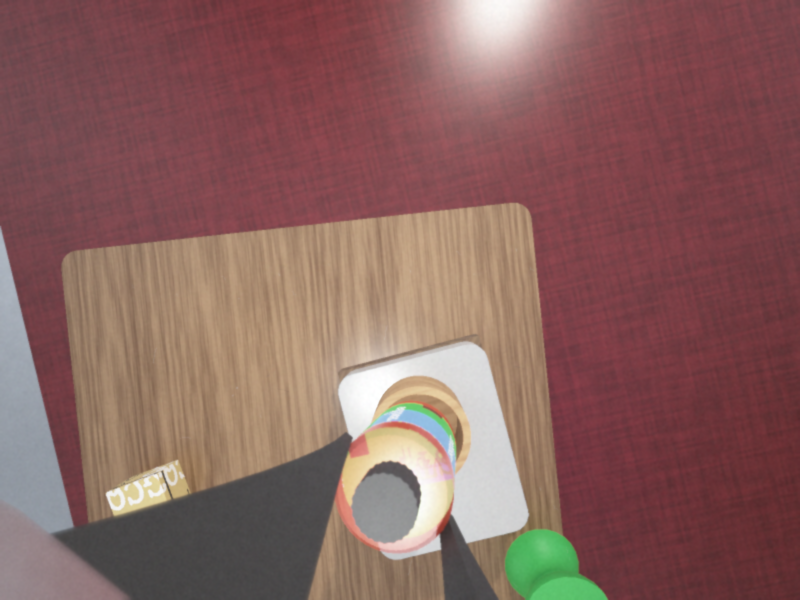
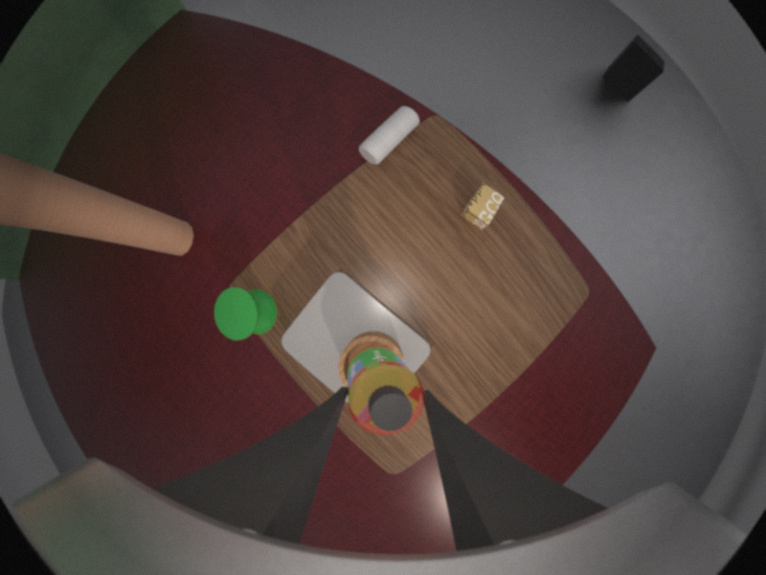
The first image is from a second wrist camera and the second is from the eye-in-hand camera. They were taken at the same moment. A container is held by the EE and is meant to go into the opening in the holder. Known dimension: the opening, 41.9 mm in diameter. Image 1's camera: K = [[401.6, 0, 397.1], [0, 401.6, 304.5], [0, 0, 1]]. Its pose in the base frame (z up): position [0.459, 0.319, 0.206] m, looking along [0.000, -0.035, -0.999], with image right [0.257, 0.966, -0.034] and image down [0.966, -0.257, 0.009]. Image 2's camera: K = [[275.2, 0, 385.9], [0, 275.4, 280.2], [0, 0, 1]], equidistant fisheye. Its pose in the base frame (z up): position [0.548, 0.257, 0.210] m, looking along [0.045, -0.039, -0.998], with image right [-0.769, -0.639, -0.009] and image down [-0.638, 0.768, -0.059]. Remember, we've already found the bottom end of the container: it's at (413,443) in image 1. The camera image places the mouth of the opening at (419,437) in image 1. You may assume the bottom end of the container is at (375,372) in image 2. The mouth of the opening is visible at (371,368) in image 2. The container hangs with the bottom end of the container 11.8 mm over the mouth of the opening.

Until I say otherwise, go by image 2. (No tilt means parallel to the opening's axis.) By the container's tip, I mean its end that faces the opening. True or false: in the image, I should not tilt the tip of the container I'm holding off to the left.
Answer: True
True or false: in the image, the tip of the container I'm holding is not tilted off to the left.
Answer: False
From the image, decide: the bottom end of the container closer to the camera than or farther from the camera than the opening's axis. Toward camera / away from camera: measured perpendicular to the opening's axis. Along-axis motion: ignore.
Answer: Closer
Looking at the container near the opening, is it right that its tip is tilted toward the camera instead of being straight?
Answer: No
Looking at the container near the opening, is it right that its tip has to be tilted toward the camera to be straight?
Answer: Yes
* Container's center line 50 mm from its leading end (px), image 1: (395,482)
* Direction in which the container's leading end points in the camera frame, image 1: [0.16, 0.08, 0.98]
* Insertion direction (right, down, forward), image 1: [0.03, -0.01, 1.00]
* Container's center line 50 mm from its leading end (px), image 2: (385,397)
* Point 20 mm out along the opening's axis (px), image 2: (369,376)
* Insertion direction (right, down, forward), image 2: [0.01, 0.06, 1.00]
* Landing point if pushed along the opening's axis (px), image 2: (376,367)
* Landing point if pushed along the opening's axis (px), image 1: (413,434)
